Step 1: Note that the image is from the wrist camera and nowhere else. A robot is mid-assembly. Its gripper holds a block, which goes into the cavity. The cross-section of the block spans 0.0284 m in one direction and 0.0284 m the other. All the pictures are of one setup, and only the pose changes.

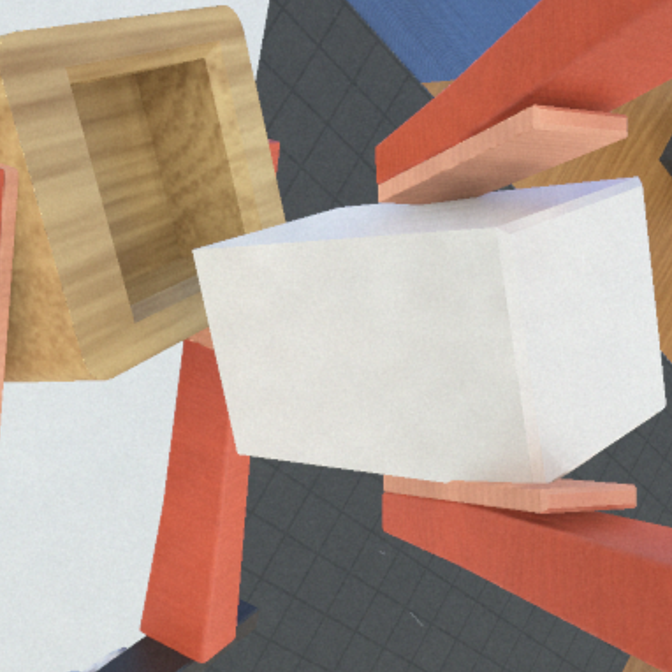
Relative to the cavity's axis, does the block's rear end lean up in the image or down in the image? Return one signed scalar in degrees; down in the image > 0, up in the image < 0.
1
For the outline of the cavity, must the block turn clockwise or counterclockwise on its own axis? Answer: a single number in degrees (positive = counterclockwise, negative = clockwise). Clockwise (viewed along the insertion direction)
3
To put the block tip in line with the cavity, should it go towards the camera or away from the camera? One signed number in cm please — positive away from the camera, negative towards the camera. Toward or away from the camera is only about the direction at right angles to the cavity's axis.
-0.49
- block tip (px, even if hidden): (286, 326)

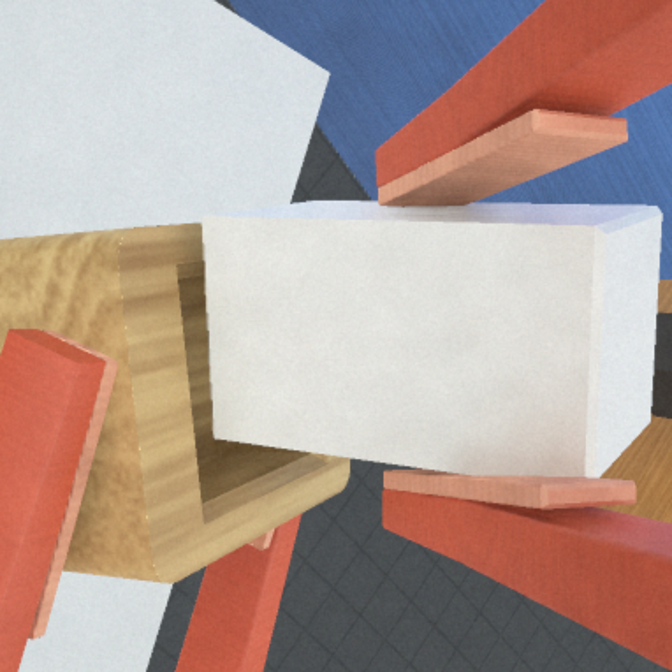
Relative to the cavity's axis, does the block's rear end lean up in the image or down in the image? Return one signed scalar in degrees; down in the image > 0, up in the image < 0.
5
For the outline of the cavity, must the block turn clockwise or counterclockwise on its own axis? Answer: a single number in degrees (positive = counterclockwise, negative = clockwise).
-2
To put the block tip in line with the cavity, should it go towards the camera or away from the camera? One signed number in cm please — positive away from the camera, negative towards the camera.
0.15
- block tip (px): (262, 312)

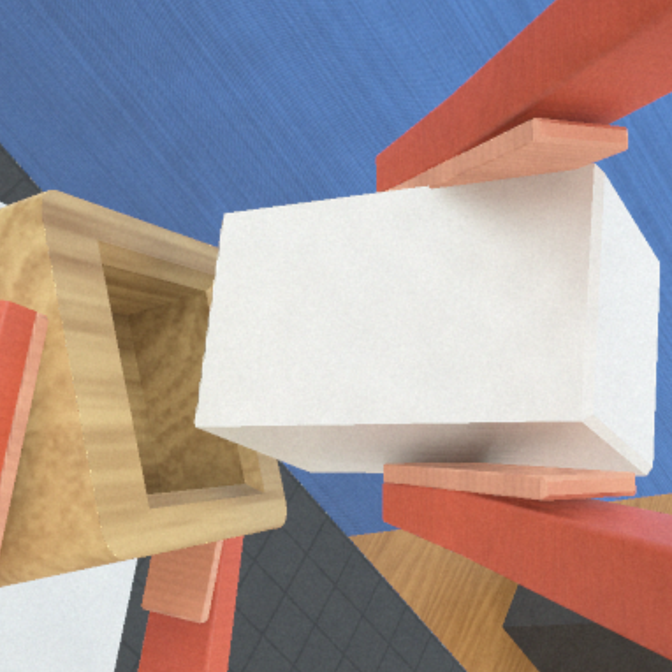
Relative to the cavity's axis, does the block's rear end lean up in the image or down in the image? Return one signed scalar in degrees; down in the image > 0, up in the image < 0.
10
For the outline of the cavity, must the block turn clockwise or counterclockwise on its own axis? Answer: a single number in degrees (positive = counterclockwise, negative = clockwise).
14
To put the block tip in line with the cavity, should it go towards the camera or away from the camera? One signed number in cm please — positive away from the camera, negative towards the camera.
-0.63
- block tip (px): (264, 350)

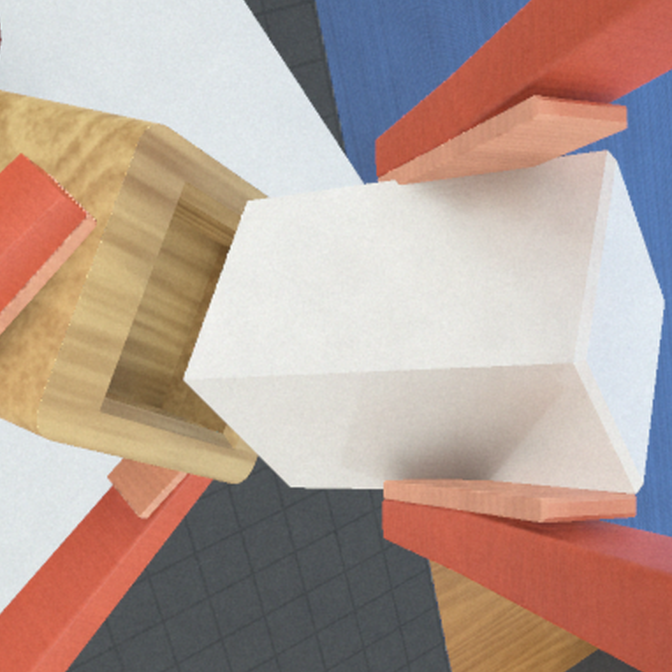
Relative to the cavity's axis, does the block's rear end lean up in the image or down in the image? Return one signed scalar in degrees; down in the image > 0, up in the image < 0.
-18
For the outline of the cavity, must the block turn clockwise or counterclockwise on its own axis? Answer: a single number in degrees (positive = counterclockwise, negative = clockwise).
20
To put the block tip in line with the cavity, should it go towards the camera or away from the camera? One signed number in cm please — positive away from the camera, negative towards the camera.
0.55
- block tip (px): (264, 348)

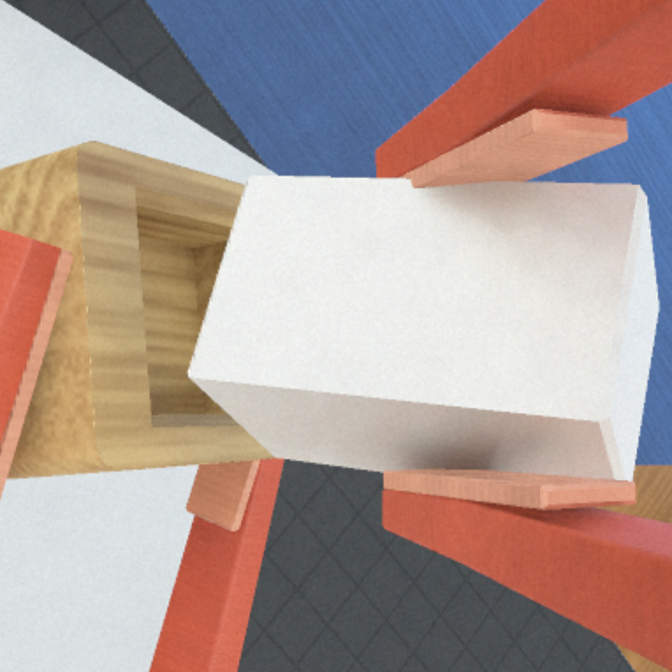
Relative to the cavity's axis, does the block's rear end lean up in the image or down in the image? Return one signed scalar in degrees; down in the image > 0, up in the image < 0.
13
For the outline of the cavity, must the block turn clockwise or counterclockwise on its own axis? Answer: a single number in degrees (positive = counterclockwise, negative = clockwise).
23
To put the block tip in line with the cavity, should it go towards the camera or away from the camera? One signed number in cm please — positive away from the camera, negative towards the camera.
1.04
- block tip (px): (257, 323)

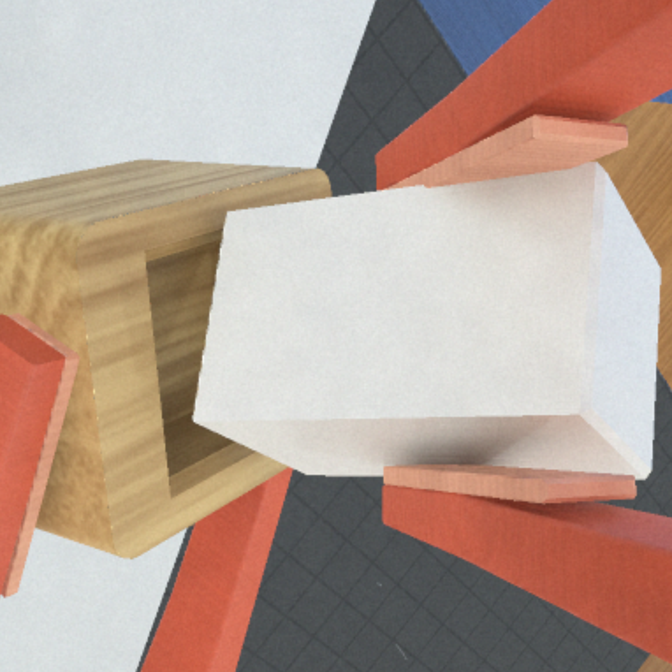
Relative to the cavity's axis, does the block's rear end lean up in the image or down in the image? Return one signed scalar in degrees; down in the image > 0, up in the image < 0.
-11
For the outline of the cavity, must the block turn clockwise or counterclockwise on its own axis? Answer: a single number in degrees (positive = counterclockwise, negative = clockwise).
35
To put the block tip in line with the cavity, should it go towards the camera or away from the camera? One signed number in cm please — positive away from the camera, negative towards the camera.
-0.05
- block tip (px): (264, 351)

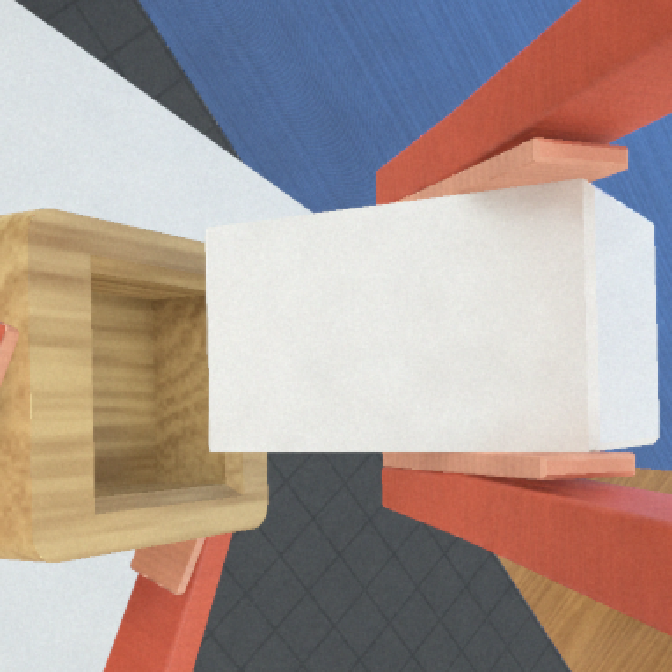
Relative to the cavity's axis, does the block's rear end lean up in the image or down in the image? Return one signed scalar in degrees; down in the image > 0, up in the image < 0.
0
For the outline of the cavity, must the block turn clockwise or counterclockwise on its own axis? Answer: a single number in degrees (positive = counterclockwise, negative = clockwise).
0
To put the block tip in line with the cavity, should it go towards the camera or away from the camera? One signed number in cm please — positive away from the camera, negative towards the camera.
-0.30
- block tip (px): (264, 345)

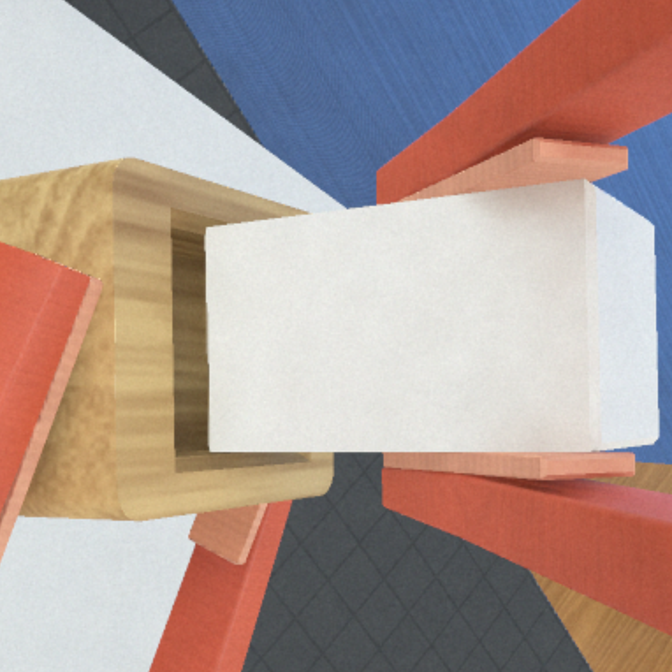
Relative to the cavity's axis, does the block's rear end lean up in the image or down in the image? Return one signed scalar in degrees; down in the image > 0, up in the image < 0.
0
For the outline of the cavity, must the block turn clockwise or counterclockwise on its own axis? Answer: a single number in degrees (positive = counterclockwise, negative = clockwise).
0
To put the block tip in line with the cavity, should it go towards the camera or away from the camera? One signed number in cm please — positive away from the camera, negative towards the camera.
0.00
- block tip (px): (264, 345)
